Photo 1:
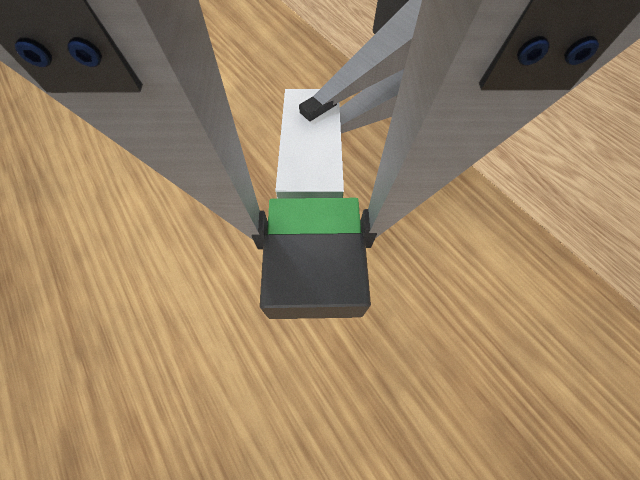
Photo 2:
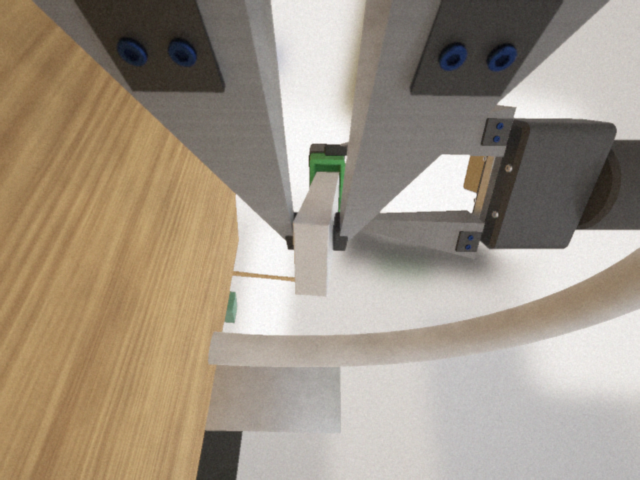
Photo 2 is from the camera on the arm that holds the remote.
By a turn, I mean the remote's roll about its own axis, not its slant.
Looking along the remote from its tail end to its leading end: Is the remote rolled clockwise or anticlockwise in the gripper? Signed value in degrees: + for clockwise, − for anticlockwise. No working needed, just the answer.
0.1
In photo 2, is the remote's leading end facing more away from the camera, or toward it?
away
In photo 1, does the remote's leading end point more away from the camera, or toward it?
toward
